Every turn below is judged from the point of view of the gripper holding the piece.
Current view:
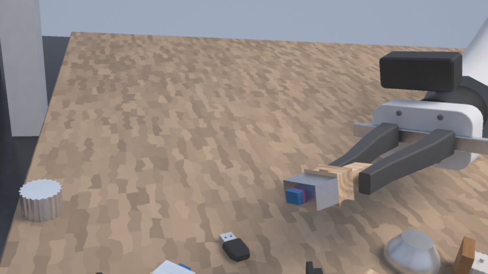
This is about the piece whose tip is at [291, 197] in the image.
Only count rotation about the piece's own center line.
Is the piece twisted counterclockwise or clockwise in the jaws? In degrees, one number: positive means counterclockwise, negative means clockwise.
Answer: -6
